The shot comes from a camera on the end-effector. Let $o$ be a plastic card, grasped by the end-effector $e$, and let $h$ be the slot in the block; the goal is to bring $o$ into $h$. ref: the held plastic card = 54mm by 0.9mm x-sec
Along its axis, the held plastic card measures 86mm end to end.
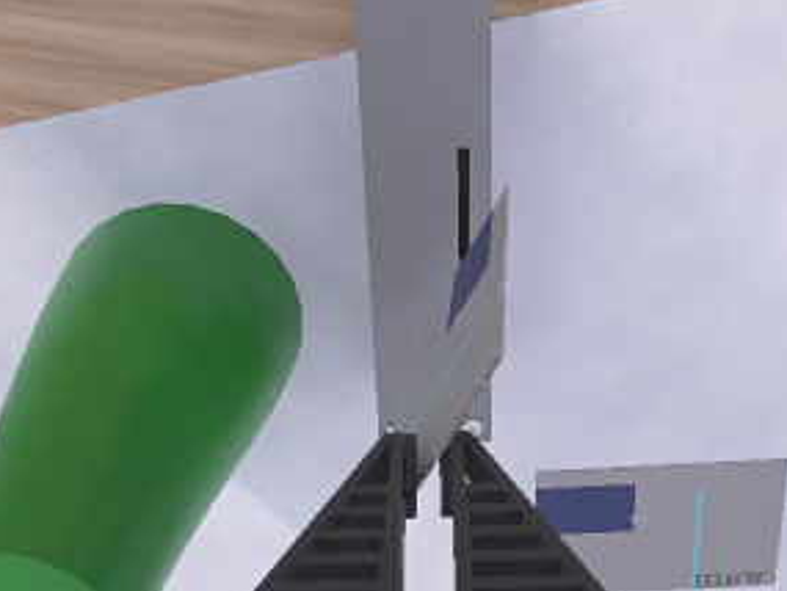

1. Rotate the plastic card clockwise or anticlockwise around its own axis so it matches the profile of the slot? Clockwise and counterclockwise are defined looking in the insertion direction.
Anticlockwise
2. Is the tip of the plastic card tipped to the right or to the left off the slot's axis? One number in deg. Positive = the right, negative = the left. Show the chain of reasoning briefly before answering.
Tip at (455, 276)
50 mm back along its center line: (441, 373)
If it were straight, that would be at (461, 366)
The difference has a component of 20.3 px to the left
At about 4.76 px/mm, that's 20.3 / 4.76 = 4.3 mm
Its tail end leans asin(4.3 / 50) = 5° that way, so its tip points to the right
Answer: 5
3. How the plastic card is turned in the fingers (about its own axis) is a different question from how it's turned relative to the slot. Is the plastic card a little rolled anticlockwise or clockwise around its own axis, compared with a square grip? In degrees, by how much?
Clockwise, 29 degrees
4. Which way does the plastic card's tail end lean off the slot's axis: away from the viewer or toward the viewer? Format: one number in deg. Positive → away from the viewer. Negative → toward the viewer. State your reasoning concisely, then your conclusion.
Tip at (455, 276)
50 mm back along its center line: (441, 373)
If it were straight, that would be at (461, 366)
The difference has a component of 5.8 px away from the viewer
At about 4.22 px/mm, that's 5.8 / 4.22 = 1.4 mm
Its tail end leans asin(1.4 / 50) = 2° that way, so its tip points toward the viewer
Answer: 2
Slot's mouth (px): (464, 251)
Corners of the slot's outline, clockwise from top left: (457, 147), (469, 147), (471, 346), (460, 346)
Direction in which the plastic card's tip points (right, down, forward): [0.08, -0.48, 0.87]
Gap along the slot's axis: 14.4 mm
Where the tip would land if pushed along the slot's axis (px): (454, 255)
